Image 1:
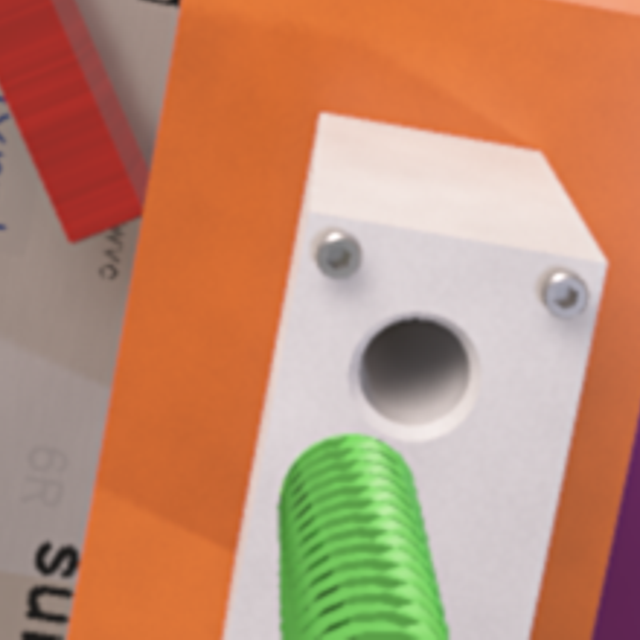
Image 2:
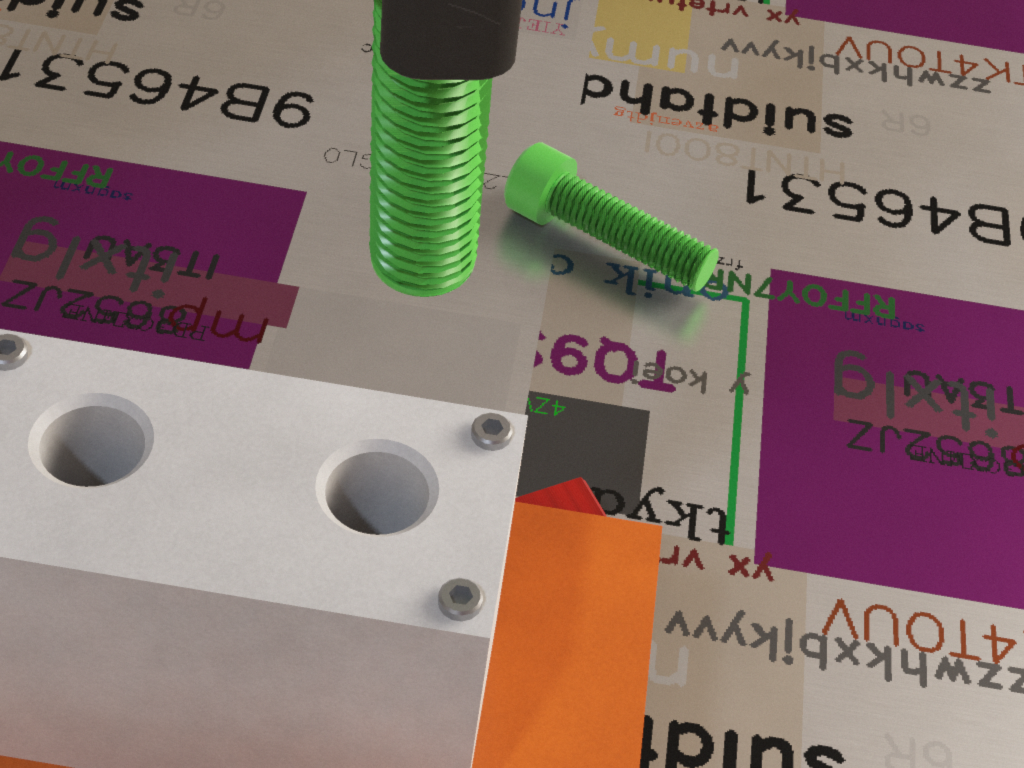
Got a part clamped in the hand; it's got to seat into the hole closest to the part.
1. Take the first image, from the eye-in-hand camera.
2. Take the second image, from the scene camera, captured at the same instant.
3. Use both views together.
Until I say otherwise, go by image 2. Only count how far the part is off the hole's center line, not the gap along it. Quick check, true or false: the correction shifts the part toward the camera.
True

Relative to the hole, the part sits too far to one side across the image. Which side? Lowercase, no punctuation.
right

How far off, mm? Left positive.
-5 mm

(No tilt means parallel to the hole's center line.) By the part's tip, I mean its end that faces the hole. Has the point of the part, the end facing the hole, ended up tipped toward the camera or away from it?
Away from it
